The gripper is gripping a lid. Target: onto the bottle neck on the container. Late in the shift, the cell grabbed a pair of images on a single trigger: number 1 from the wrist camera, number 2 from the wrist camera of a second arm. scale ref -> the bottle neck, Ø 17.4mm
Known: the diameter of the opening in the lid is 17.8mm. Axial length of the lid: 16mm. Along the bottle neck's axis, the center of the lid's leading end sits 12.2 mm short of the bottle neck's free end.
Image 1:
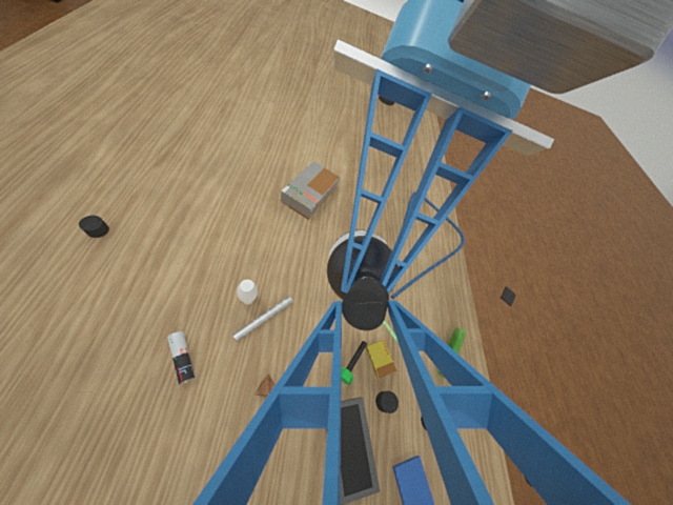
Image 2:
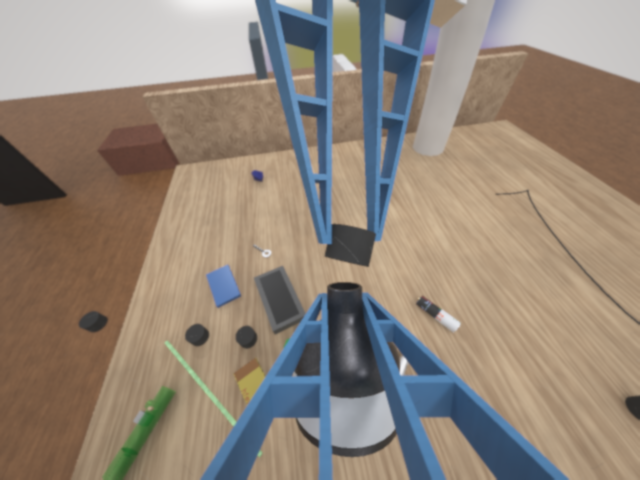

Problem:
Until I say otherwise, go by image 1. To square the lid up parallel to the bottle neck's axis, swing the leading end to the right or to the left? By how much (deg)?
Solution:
15.2° left
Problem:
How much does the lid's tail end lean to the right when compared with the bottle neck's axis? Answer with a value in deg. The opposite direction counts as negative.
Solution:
-15.2
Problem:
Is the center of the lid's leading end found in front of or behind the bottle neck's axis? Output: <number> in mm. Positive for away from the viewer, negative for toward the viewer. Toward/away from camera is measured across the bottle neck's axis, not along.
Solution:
-2.0
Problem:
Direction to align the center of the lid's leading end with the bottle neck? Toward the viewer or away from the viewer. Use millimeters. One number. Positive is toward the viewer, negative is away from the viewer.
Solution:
-2.0
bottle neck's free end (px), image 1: (366, 291)
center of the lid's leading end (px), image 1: (368, 296)
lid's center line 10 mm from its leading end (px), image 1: (365, 305)
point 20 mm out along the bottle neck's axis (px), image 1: (370, 306)
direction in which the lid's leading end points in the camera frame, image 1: [0.29, -0.26, 0.92]
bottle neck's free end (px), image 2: (344, 285)
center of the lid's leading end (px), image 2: (346, 261)
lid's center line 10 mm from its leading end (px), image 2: (350, 241)
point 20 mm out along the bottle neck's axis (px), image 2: (344, 245)
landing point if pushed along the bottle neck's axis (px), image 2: (346, 286)
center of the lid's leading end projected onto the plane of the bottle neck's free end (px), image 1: (366, 287)
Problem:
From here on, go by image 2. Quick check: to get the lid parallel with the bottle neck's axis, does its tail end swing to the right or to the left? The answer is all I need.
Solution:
left
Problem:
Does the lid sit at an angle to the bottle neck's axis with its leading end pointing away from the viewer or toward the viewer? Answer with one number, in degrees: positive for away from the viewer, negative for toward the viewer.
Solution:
-7.8
